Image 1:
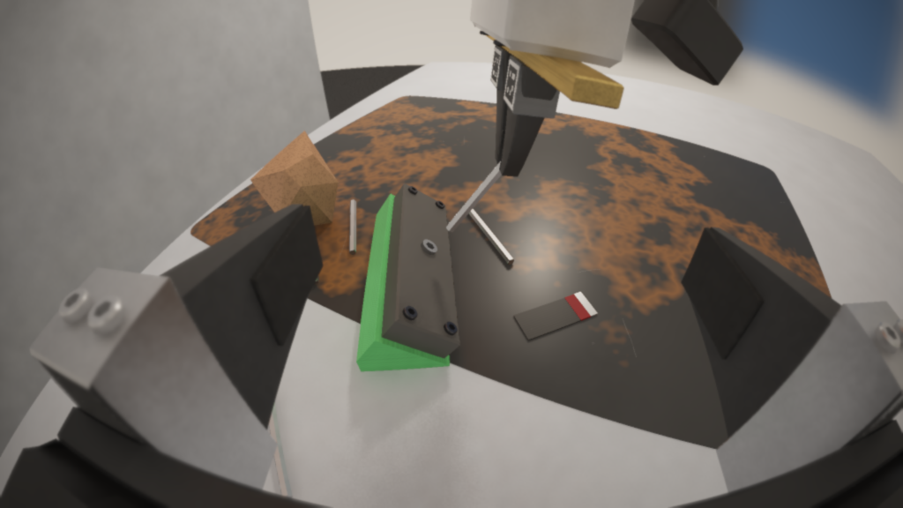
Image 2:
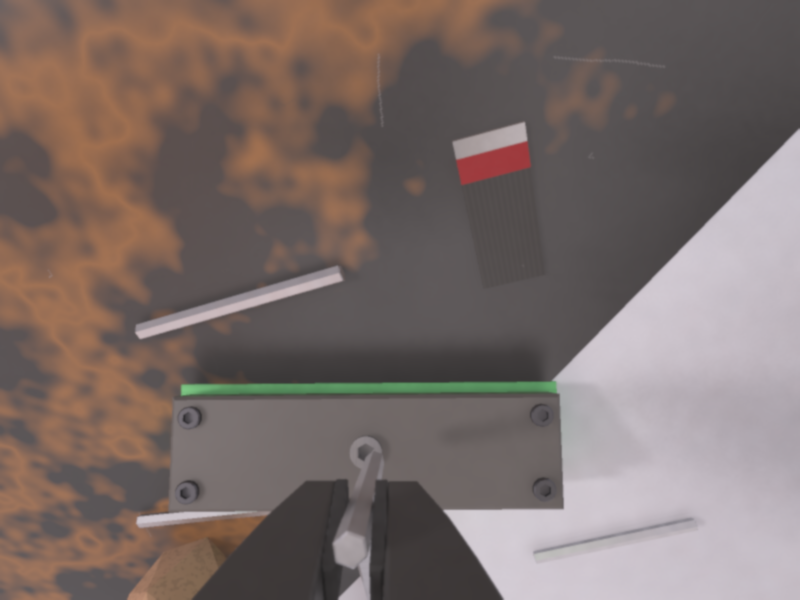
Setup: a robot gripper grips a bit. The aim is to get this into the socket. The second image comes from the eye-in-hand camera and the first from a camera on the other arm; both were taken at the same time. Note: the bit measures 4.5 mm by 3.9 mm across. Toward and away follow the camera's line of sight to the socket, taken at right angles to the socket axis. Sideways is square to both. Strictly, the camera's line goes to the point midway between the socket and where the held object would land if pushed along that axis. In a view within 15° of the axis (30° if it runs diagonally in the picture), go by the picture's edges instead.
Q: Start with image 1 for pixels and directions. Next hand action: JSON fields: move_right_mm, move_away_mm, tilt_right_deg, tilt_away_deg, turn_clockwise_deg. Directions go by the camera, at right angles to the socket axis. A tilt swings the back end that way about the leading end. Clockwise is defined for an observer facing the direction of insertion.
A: {"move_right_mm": -2.2, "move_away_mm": 2.6, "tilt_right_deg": 0, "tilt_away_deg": 0, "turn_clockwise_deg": 10}
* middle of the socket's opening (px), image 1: [430, 245]
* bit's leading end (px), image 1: [449, 229]
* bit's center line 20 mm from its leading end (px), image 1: [475, 198]
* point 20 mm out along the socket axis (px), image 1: [453, 217]
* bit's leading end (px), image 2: [375, 460]
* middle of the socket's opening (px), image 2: [365, 452]
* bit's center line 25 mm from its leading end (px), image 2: [368, 485]
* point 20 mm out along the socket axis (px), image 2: [359, 468]
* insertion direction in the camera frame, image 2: [0.00, 0.10, 0.99]
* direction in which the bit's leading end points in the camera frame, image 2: [0.00, 0.10, 0.99]
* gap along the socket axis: 15 mm
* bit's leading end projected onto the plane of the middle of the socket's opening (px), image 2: [378, 449]
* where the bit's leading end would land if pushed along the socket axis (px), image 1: [431, 250]
